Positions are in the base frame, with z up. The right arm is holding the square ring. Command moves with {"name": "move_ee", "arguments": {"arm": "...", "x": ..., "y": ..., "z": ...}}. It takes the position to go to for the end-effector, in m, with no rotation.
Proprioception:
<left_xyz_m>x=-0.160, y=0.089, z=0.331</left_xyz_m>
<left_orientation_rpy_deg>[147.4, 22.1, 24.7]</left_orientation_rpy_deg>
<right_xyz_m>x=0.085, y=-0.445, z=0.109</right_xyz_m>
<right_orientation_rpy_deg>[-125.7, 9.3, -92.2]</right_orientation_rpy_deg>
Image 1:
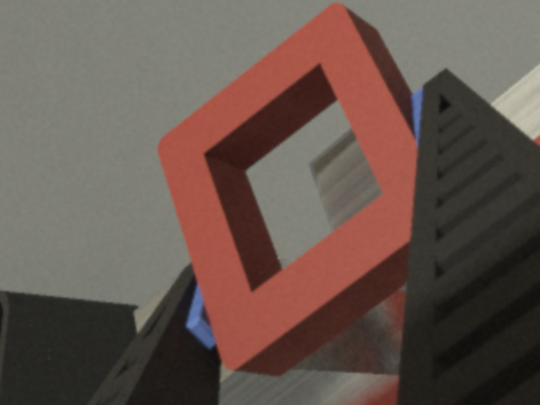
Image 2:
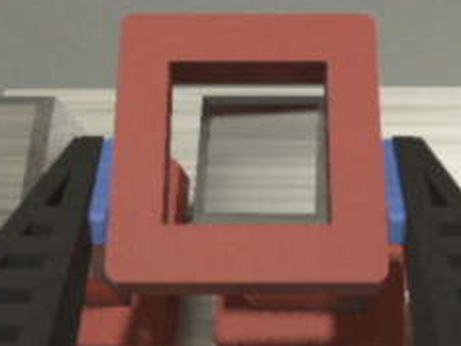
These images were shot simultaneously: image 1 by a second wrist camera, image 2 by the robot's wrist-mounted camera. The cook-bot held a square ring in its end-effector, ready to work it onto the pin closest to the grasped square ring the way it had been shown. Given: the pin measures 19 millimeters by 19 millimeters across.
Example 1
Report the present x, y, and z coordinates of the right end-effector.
x=0.085, y=-0.445, z=0.109

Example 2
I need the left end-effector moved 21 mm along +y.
{"name": "move_ee", "arguments": {"arm": "left", "x": -0.160, "y": 0.110, "z": 0.331}}

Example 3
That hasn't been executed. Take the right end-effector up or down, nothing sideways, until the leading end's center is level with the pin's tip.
{"name": "move_ee", "arguments": {"arm": "right", "x": 0.085, "y": -0.445, "z": 0.099}}

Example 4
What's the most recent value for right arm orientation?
[-125.7, 9.3, -92.2]
